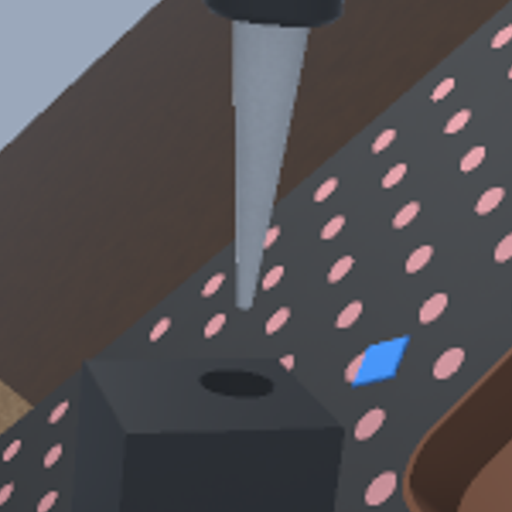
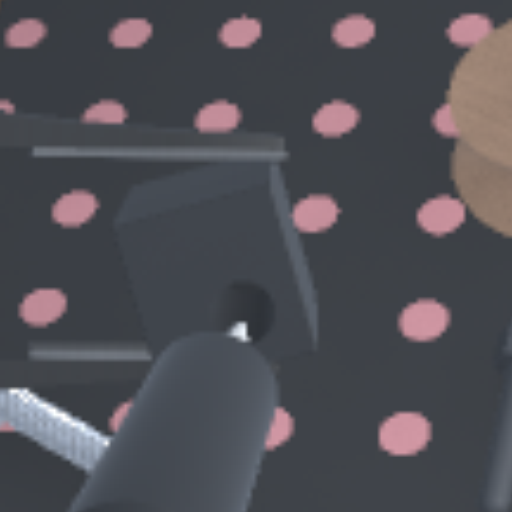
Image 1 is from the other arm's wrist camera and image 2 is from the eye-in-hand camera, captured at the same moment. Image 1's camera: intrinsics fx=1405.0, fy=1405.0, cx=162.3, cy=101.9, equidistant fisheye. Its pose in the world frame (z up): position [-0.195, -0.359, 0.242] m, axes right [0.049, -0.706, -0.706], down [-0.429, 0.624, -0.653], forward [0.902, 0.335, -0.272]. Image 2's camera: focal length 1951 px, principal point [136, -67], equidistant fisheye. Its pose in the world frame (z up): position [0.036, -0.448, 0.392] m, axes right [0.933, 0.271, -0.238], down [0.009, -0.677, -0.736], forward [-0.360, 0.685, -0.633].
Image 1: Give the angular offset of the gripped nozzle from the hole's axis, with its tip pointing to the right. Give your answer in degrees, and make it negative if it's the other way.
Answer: 0

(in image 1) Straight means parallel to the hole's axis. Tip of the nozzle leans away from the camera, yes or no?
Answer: Yes

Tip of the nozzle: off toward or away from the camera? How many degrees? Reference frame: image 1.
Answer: Away, 4°
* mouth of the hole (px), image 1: [237, 383]
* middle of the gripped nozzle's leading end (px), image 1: [244, 305]
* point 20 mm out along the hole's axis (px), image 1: [253, 230]
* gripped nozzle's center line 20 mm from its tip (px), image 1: [259, 150]
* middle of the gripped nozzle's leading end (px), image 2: [241, 328]
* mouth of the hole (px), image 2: [242, 313]
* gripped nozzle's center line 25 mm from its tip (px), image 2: [222, 370]
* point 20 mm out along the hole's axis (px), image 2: [238, 345]
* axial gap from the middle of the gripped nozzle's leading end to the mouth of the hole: 10 mm
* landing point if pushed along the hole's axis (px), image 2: [243, 312]
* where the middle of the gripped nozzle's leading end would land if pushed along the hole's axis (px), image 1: [235, 383]

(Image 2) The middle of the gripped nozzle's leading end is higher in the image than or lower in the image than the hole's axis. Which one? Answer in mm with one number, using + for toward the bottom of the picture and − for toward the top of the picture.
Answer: 0

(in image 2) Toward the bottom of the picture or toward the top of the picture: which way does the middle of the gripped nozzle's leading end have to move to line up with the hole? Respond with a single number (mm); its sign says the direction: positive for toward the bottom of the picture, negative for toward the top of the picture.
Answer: 0
